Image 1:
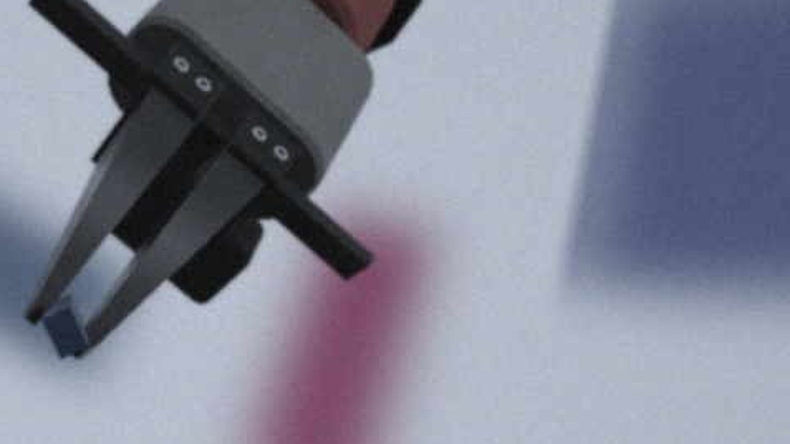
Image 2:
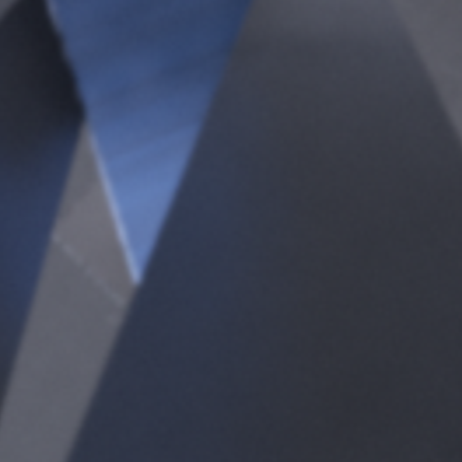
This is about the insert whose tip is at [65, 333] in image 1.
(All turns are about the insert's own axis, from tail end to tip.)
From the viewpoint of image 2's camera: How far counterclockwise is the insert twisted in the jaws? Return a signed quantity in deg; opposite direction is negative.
+26
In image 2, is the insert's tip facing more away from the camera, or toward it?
Away
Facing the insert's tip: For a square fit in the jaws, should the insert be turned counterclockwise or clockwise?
Counterclockwise
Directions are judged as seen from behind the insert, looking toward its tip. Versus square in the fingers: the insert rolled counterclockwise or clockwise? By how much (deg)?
26 degrees counterclockwise
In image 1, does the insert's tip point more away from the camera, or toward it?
Toward
